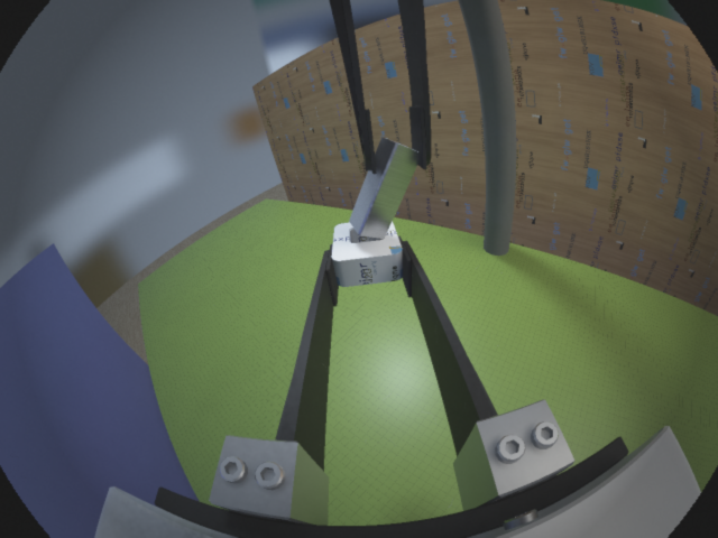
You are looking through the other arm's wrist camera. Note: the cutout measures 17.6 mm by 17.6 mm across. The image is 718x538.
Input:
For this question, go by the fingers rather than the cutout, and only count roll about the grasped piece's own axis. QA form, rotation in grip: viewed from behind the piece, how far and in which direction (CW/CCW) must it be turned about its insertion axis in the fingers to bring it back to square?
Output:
19.9° CW
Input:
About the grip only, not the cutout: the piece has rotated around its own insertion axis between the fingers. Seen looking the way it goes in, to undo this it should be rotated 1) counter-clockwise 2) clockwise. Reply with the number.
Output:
2
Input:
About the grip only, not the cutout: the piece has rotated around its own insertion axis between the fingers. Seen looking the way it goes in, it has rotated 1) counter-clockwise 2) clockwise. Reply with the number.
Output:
1
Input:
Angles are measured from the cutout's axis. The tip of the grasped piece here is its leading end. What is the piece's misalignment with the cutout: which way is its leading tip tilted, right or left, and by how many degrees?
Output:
Left, 26.9 degrees
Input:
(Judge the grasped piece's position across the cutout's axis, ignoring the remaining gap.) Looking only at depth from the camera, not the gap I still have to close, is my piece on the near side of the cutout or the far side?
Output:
It's on the near side.
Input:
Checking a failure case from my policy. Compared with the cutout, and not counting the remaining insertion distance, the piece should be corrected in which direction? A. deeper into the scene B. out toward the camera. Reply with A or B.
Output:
A
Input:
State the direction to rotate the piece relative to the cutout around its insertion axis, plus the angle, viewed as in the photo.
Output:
clockwise, 19.5°
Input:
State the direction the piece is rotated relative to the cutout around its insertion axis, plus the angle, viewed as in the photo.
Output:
counterclockwise, 19.5°
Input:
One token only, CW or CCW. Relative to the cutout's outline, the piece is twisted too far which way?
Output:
CCW
